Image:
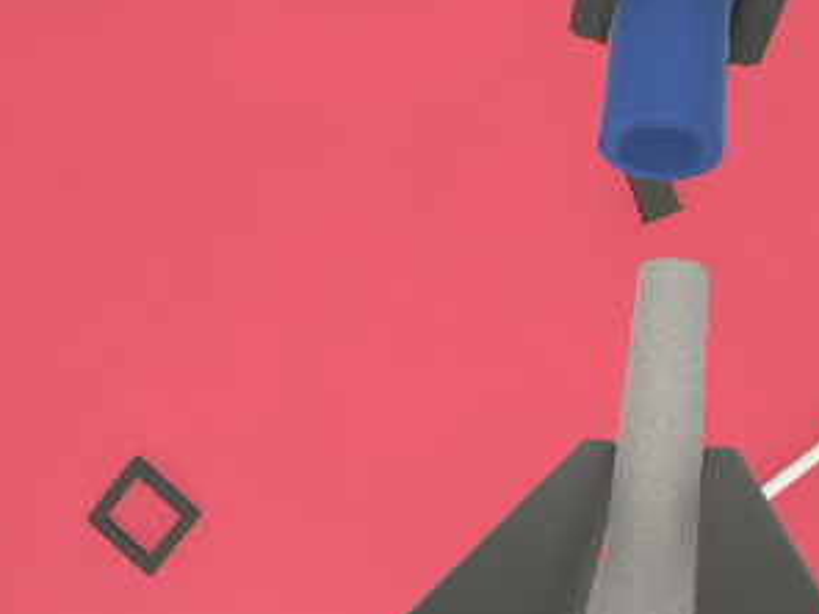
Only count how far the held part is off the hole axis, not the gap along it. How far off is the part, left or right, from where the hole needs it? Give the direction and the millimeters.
3 mm right
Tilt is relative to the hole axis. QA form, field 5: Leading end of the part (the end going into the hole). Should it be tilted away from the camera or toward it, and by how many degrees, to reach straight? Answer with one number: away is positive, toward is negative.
3°
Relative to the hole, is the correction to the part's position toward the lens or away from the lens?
Away from the lens
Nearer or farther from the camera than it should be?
nearer
